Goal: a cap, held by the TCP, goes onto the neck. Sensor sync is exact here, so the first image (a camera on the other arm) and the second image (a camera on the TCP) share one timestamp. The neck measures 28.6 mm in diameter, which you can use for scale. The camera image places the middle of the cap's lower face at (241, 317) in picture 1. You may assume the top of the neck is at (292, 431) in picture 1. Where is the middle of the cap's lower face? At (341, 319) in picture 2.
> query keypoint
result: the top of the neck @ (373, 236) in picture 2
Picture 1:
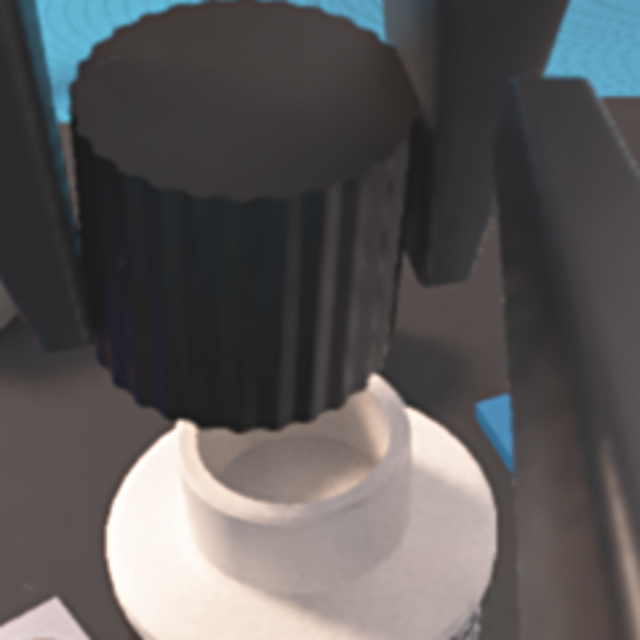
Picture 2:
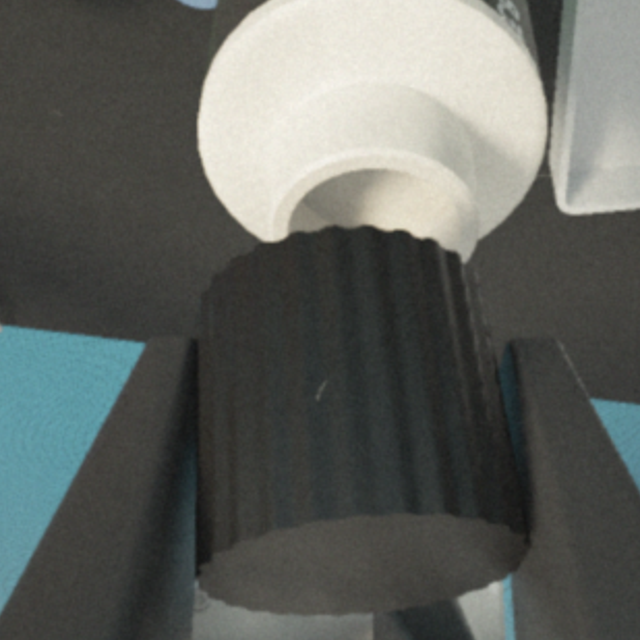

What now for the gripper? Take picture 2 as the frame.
Tilt the cap's tail end 5° left and 5° towards the camera, pivoting on its leading end. Shift the cap 4.2 mm right and 3.0 mm away from the camera. Then guide it straight on.
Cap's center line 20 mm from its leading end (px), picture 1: (243, 179)
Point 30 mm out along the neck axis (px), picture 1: (274, 231)
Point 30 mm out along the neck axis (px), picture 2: (377, 426)
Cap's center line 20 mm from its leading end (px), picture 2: (355, 471)
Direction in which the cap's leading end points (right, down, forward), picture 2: [-0.08, -0.89, 0.45]
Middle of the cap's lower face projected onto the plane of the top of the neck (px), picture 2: (342, 220)
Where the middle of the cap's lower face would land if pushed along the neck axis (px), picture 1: (253, 421)

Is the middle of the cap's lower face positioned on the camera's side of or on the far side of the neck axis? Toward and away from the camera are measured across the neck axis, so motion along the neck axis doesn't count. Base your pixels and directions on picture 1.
Far side

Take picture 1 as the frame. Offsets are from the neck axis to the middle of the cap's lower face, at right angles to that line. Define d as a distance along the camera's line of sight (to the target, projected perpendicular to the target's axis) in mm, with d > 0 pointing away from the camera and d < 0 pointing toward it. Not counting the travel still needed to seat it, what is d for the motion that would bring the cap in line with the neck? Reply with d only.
-2.5
